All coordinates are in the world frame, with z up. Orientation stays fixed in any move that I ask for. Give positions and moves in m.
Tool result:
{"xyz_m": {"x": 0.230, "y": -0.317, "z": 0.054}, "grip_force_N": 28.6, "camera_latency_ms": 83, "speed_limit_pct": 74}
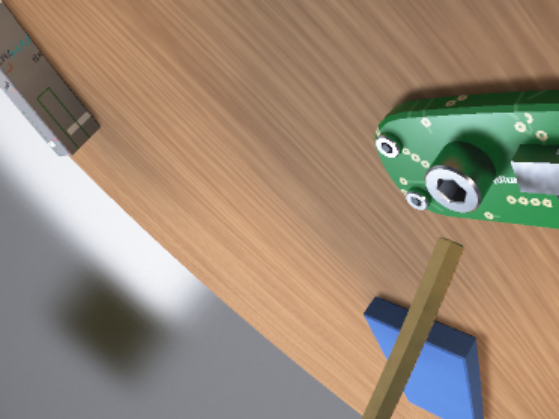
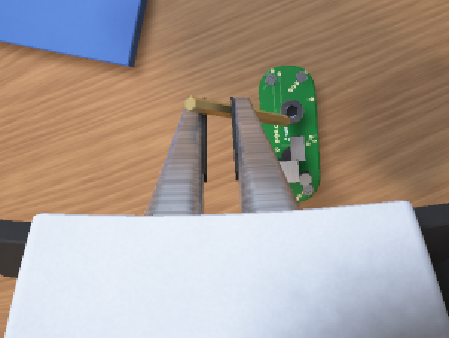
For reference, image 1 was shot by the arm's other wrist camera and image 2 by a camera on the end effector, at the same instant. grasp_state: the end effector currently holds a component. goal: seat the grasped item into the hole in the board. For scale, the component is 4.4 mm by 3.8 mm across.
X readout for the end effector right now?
0.230
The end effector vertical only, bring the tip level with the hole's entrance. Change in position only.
{"x": 0.000, "y": 0.000, "z": -0.008}
